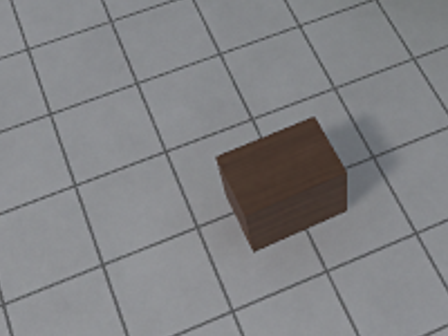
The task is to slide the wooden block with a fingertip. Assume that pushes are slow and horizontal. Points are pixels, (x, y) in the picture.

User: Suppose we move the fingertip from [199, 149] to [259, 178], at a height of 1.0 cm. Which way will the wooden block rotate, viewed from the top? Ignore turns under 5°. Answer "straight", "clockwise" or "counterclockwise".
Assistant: counterclockwise
